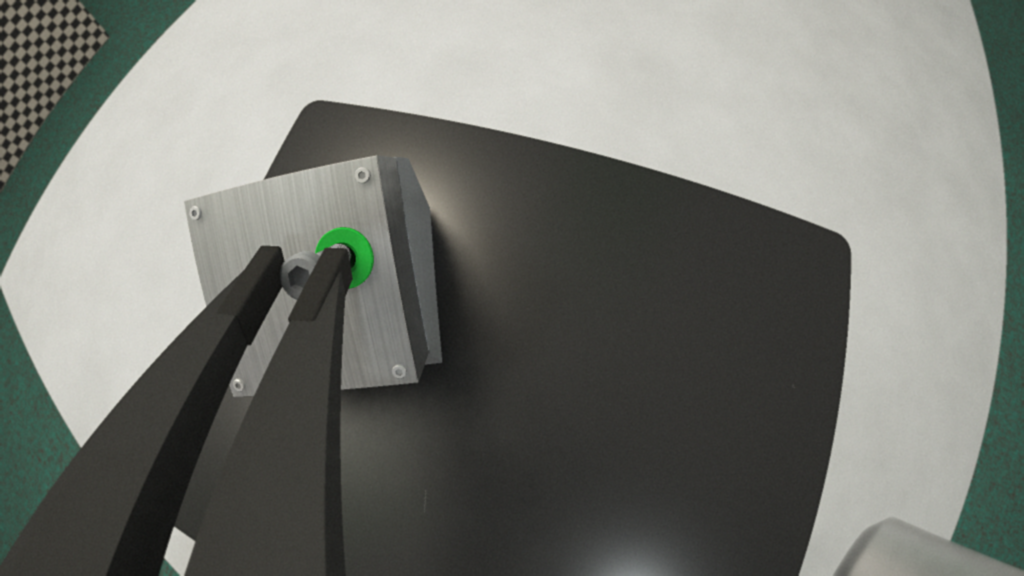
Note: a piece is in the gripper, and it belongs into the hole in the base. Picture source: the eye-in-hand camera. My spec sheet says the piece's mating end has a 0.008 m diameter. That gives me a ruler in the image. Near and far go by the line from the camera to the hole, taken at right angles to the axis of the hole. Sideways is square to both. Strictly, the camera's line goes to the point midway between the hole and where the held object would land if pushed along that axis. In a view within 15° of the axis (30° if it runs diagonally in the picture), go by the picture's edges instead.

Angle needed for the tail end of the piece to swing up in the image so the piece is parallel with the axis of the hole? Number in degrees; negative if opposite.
0

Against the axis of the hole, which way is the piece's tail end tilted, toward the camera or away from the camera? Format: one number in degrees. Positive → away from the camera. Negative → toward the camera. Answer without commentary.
0

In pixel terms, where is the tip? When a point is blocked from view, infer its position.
x=339, y=255

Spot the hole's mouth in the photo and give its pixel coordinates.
x=342, y=258

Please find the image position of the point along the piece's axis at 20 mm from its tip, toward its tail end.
x=317, y=268

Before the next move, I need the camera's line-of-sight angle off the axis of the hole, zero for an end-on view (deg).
22

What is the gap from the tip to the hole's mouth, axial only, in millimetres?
0

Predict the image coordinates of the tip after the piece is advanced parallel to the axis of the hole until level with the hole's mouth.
x=339, y=255
